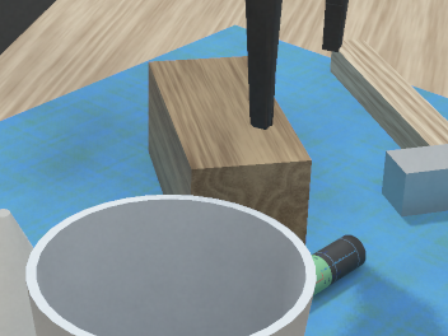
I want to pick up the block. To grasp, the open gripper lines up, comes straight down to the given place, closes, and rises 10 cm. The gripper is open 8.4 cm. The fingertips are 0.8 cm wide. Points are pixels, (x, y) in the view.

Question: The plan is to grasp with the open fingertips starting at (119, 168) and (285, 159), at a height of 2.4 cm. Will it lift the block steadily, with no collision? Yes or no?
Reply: Yes
